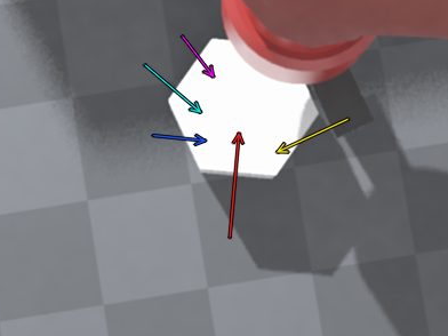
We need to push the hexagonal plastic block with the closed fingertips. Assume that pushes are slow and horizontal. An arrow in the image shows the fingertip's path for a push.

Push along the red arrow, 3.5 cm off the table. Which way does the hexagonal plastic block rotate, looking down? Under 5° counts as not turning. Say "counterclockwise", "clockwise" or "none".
none
